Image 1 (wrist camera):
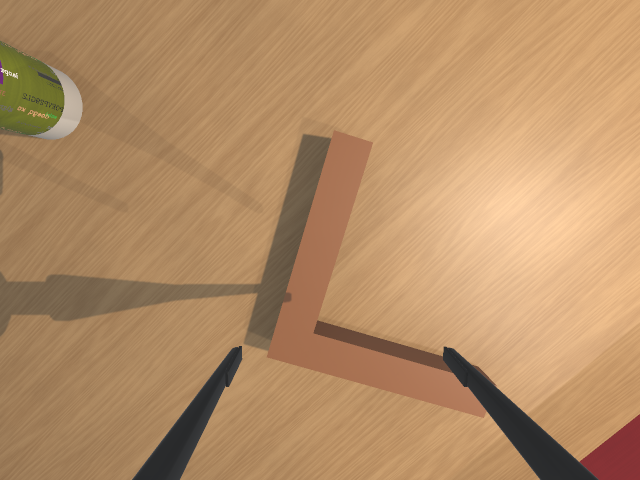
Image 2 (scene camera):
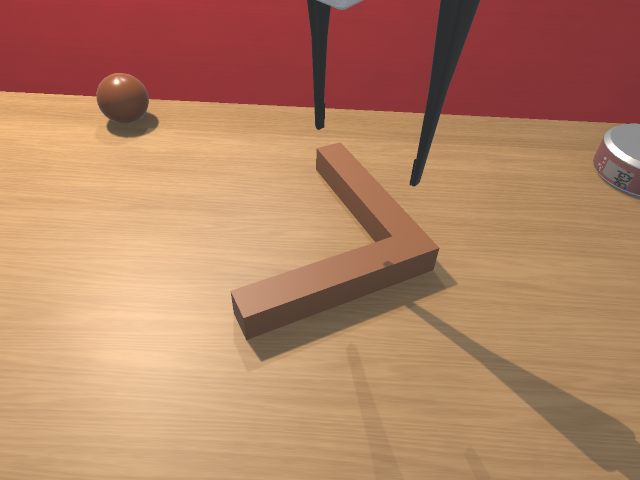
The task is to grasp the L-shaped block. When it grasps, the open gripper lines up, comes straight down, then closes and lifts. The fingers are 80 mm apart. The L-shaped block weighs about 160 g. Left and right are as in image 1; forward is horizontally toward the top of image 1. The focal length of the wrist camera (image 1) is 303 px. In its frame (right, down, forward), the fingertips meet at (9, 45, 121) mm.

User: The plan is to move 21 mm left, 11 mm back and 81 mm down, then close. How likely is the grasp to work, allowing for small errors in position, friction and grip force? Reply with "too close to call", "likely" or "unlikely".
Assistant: too close to call

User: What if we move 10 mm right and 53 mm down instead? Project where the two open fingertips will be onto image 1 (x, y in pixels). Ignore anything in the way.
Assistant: (283, 306) and (423, 306)

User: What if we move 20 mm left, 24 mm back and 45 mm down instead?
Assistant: (227, 353) and (371, 353)

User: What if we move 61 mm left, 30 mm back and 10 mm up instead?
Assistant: (75, 440) and (287, 440)

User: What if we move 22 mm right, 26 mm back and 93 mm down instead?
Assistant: (306, 321) and (418, 322)

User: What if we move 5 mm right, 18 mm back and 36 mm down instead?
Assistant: (270, 350) and (423, 350)

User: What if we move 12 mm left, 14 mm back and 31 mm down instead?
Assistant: (234, 349) and (393, 349)
